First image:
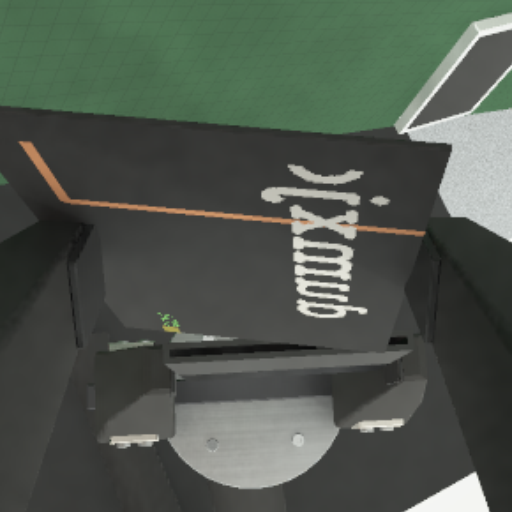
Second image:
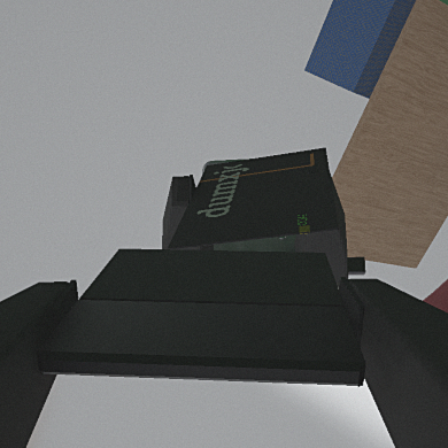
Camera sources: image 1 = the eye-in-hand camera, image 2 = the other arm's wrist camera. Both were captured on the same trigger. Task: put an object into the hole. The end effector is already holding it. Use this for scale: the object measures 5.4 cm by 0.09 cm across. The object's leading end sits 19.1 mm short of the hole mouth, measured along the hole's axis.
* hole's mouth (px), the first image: (289, 346)
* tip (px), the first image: (254, 338)
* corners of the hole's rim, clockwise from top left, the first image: (171, 349), (404, 336), (405, 344), (171, 357)
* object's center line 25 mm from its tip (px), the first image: (243, 301)
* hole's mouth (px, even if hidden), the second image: (220, 258)
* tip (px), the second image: (250, 239)
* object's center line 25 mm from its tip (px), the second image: (255, 208)
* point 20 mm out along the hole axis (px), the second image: (224, 238)
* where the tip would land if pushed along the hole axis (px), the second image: (249, 258)
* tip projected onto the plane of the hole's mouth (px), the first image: (254, 348)

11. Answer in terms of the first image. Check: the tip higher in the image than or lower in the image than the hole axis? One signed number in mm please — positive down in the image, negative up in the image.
0.4

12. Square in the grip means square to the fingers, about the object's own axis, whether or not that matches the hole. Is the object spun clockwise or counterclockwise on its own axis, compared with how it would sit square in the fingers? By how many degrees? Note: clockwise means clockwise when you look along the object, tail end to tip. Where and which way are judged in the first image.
clockwise, 7.9 degrees

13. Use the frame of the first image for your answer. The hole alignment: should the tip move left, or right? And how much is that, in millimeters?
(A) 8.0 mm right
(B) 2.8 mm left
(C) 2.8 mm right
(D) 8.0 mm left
A

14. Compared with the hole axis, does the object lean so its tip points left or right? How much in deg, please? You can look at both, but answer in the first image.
right, 3.8 degrees

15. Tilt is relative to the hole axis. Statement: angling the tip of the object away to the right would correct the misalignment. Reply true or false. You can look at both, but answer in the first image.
false

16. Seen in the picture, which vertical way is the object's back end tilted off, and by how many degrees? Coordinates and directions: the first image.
Up, 8.3°

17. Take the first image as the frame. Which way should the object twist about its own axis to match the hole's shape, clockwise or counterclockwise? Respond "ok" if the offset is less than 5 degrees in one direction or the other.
counterclockwise

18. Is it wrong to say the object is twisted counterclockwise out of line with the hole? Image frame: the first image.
Yes

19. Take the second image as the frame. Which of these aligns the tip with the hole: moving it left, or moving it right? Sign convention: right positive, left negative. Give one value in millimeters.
-7.9

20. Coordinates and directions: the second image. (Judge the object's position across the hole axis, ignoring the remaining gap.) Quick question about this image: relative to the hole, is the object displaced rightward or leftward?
It's displaced rightward.
